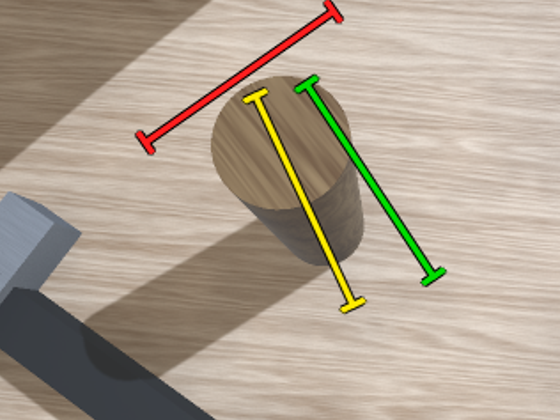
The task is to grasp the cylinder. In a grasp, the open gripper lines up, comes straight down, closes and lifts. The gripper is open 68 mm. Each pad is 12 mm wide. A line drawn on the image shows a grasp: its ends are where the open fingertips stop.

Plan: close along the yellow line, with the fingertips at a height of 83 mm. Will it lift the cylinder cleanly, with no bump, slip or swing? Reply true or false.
true
